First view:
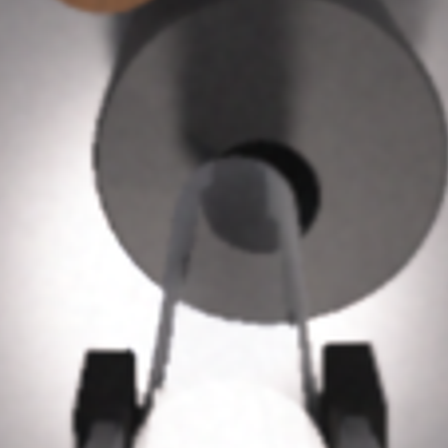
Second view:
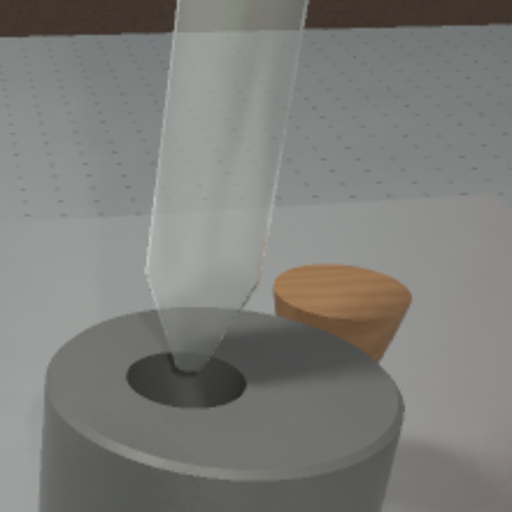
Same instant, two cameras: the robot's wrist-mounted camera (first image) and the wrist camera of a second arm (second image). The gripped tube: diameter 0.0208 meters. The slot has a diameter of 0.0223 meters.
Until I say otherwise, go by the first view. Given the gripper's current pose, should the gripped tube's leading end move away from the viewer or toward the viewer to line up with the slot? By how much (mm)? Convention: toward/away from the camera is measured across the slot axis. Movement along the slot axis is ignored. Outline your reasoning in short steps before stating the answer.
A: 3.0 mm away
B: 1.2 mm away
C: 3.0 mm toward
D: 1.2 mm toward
The first view: leading end at (236, 183), slot at (260, 197)
The second view: leading end at (189, 365), slot at (185, 379)
Let g be the gap along the axis, d the offset away from the first view's camera, and s the offset to the right in the first view
s ≈ -4.3 mm
In the first view it looks -2.9 mm out along the axis: 0.33 g + 0.94 d + 0.03 s = -2.9
In the second view it looks 2.7 mm out along the axis: 0.88 g - 0.25 d - 0.4 s = 2.7
Solving: g = 0.3 mm, d = -3.0 mm
Answer: A
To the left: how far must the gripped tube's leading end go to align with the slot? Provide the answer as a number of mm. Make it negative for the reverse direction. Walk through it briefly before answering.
Leading end at (236, 183), slot at (260, 197)
Gap along the axis ≈ 0.2 mm
Pushed straight in, it lands at (236, 183)
Its miss has a component of 23.5 px to the left
Scale that way ≈ 5.43 px/mm
Offset = 23.5 / 5.43 = 4.3 mm
Answer: -4.3
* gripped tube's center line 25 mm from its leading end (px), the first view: (235, 227)
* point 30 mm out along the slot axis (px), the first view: (267, 257)
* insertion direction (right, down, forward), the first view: [0.01, -0.33, 0.95]
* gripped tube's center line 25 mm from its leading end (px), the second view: (207, 242)
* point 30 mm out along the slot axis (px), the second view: (204, 230)
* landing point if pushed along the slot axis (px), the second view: (189, 366)
